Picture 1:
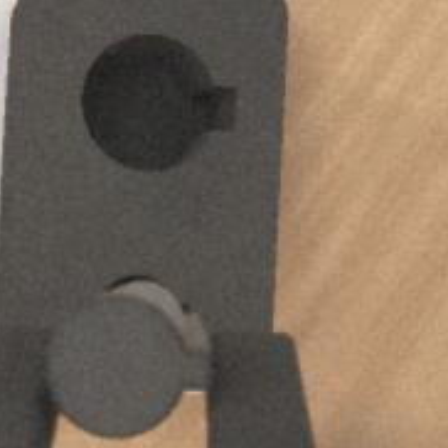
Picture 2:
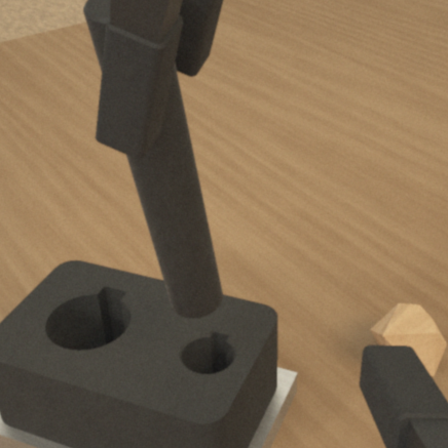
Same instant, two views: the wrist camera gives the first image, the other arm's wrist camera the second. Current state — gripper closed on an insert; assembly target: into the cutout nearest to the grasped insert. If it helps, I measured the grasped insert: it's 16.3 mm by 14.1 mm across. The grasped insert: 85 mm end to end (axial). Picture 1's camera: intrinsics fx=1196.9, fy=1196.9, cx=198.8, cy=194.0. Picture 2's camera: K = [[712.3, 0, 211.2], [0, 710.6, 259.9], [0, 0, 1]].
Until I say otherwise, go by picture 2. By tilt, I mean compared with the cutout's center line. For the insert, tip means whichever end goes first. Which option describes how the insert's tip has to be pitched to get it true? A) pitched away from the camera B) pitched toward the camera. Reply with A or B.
B
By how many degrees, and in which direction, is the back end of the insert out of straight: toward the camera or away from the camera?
12°, toward the camera
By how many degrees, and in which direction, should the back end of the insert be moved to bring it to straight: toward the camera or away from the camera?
12°, away from the camera
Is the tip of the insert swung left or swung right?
It's swung right.
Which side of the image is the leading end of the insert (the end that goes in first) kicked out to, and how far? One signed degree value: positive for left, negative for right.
-6°
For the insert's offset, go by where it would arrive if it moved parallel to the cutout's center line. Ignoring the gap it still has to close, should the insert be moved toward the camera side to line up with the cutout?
No
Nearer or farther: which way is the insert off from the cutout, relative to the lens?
Nearer
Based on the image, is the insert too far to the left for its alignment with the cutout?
Yes
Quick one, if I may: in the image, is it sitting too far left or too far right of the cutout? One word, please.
left
